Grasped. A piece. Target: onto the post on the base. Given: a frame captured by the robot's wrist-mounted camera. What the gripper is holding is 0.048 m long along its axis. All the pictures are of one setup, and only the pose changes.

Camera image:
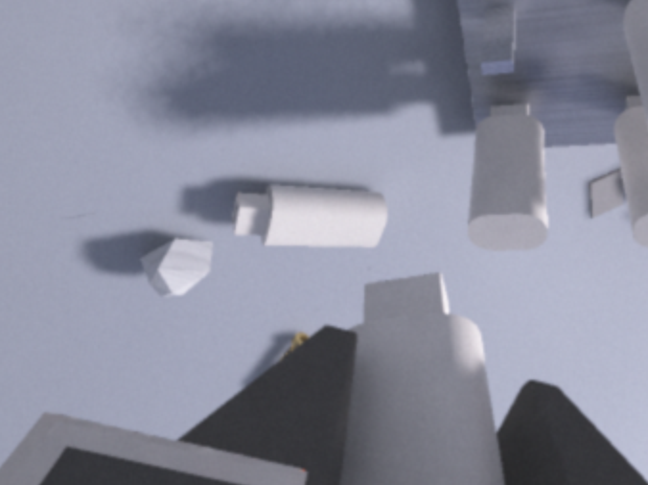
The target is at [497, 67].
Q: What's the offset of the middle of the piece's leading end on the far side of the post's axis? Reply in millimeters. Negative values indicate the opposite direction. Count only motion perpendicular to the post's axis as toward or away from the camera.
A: -3
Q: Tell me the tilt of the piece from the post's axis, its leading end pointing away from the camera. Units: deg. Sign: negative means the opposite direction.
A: 6
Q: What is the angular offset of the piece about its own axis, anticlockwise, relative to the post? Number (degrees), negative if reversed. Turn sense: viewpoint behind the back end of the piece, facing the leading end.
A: -1
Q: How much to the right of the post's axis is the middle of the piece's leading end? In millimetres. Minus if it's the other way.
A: -12

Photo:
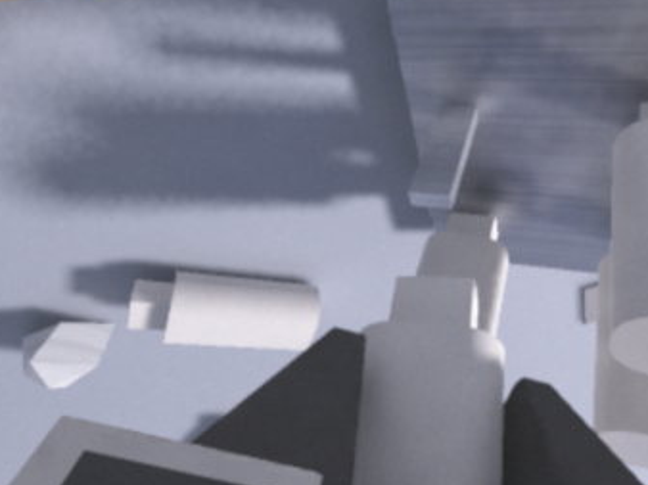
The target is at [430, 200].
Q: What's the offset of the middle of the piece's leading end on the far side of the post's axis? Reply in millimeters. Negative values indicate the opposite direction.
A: -2
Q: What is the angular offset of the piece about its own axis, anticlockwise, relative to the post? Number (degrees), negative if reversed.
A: -2
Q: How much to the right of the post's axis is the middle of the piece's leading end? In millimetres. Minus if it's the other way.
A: 5

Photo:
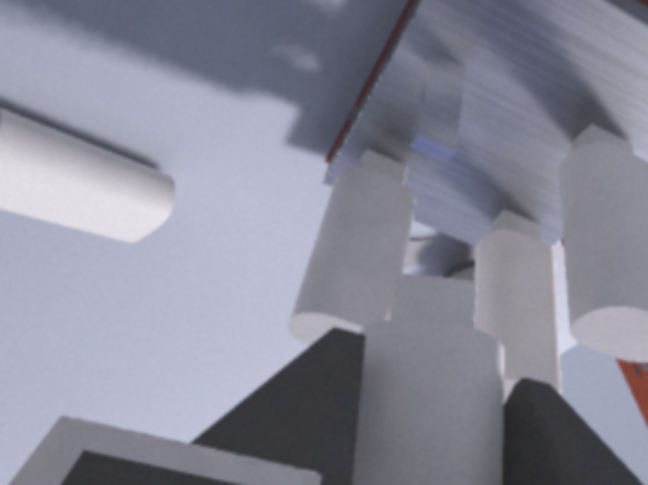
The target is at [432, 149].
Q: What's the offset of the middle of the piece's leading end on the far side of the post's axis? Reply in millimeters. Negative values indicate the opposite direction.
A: 4
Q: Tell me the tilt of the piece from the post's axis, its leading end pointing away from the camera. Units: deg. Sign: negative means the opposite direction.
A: 0
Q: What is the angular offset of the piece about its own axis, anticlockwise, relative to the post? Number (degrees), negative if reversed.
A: 28
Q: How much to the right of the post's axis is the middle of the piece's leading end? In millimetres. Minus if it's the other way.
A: 4

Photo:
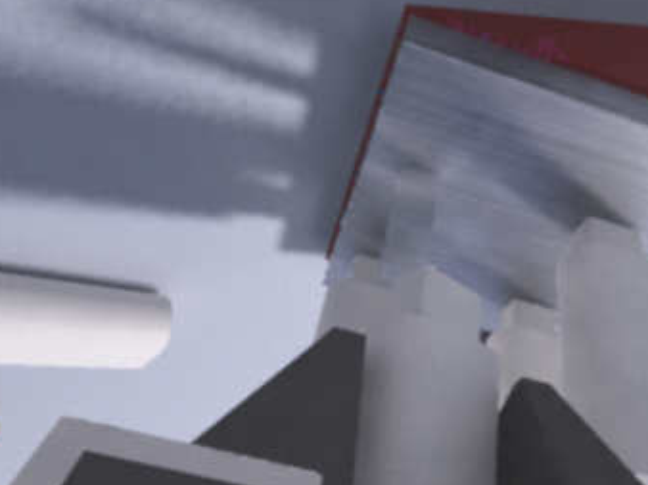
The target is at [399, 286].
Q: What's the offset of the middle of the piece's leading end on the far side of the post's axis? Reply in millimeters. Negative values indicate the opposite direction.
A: -7
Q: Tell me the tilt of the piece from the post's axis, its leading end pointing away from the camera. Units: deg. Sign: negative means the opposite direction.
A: -3
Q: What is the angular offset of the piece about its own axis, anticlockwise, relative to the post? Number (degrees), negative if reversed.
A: -26
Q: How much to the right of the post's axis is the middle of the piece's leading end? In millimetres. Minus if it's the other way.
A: 6

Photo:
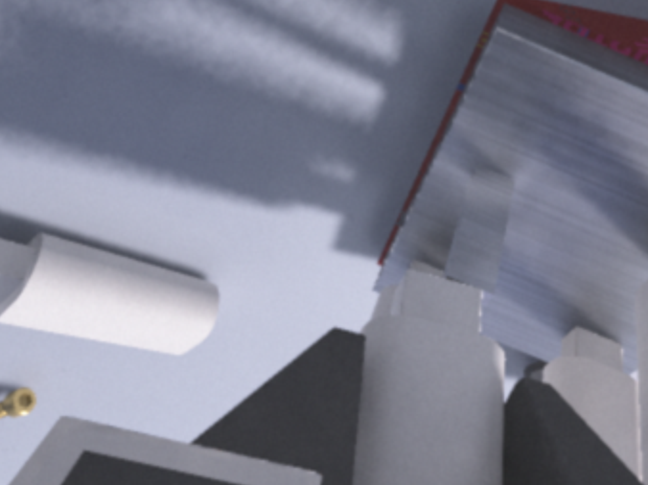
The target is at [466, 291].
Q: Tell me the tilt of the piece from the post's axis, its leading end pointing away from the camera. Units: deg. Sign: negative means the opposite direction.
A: -2
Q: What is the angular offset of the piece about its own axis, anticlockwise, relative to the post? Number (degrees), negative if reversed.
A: 0
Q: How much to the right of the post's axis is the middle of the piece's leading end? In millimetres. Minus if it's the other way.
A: -4

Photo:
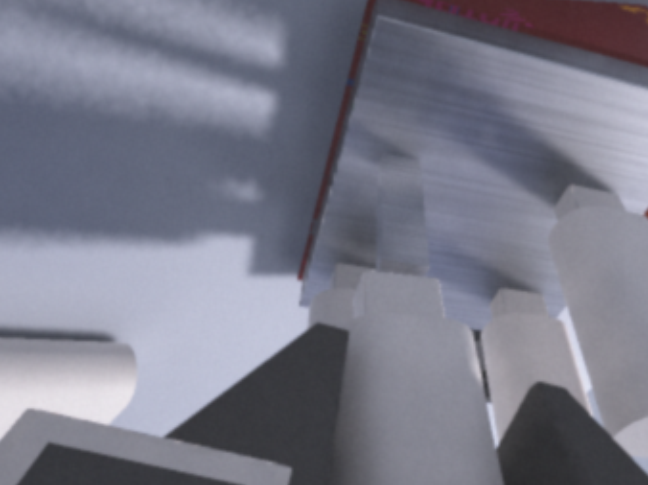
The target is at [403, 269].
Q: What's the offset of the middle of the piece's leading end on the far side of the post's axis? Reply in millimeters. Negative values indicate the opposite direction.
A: 1
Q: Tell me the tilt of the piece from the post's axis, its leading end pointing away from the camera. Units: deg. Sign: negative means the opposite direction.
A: -1
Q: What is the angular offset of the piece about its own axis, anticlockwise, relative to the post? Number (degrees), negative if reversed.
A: 0
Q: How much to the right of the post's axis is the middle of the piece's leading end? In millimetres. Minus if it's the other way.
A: -1

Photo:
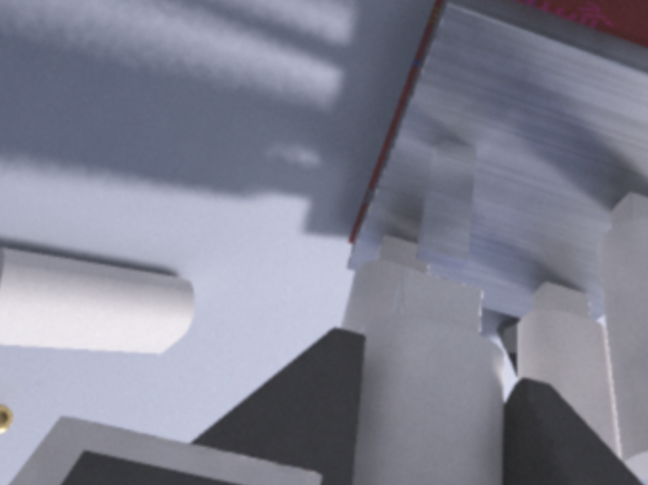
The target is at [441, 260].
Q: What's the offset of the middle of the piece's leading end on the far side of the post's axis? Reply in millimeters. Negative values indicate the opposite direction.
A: 0
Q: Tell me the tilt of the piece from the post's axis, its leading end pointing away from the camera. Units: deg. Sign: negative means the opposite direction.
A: 0
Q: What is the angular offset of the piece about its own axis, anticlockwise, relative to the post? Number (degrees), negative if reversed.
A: 0
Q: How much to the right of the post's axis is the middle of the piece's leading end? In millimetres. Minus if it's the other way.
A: 0

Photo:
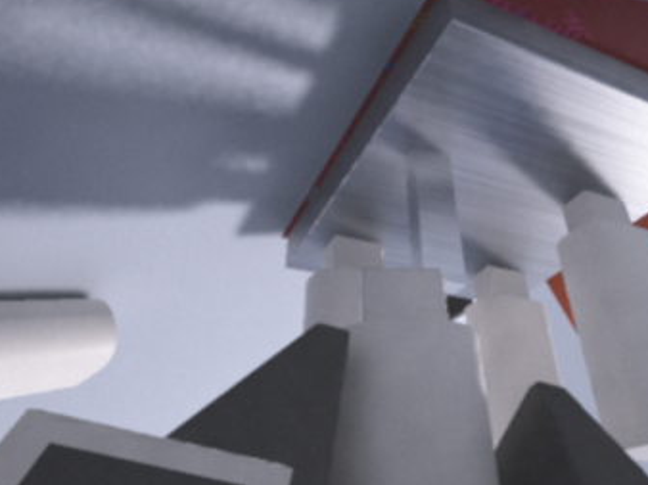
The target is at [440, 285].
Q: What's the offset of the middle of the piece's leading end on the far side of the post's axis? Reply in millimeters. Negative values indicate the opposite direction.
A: -4
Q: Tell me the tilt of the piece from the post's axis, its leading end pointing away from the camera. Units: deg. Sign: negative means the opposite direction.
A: 2
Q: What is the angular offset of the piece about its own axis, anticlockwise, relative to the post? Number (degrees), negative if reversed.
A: 20
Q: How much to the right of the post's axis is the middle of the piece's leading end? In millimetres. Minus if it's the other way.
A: -6
